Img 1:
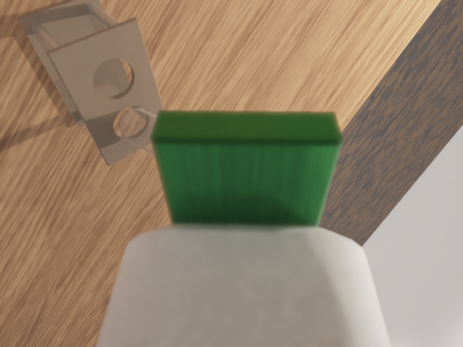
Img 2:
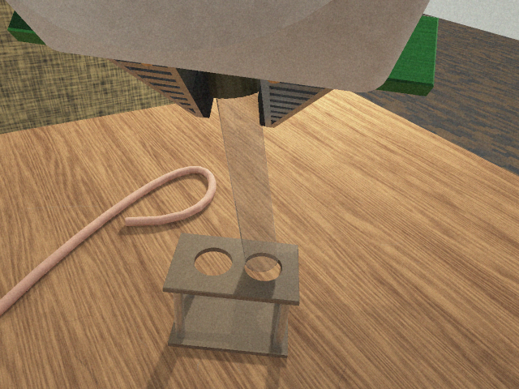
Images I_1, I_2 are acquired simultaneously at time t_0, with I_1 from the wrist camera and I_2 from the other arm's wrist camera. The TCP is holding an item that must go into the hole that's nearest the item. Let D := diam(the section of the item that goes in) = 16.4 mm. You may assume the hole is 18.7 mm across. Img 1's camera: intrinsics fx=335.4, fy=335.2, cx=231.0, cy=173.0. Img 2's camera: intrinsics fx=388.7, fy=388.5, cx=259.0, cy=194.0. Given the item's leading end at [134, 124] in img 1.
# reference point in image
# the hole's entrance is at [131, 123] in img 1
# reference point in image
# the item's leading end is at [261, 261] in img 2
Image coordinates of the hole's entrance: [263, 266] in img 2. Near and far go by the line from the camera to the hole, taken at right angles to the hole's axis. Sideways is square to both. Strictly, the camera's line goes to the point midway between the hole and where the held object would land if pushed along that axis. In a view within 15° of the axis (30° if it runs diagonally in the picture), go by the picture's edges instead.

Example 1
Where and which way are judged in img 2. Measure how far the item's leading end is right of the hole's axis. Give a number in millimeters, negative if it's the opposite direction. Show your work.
Tip at [261, 261], hole at [263, 266]
Gap along the axis ≈ 2.8 mm
Pushed straight in, it lands at [261, 265]
Its miss has a component of 2.0 px left
Scale that way ≈ 2.04 px/mm
Offset = 2.0 / 2.04 = 1.0 mm
Answer: -1.0

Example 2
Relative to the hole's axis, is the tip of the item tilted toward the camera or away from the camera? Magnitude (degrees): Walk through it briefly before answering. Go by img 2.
If it were straight, the item would be seen about 44° from end-on
It's seen about 51° from end-on
Its rear end leans 51 - 44 = 7° away from the camera, so its tip points toward the camera
Answer: Toward, 7 deg

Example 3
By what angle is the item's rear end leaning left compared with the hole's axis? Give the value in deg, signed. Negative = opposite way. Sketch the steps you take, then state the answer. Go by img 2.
Tip at [261, 261]
50 mm back along its center line: [248, 169]
If it were straight, that would be at [272, 176]
The difference has a component of 25.5 px left
At about 2.4 px/mm, that's 25.5 / 2.4 = 10.6 mm
Its rear end leans asin(10.6 / 50) = 12° that way, so its tip points right
Answer: 12
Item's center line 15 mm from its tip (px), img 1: [149, 132]
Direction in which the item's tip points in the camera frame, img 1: [-0.67, -0.35, 0.66]
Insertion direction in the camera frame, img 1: [-0.62, -0.55, 0.56]
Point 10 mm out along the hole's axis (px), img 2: [265, 251]
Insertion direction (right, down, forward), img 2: [-0.08, 0.80, 0.59]
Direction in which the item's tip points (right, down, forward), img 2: [0.12, 0.87, 0.49]
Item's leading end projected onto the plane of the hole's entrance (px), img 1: [131, 121]
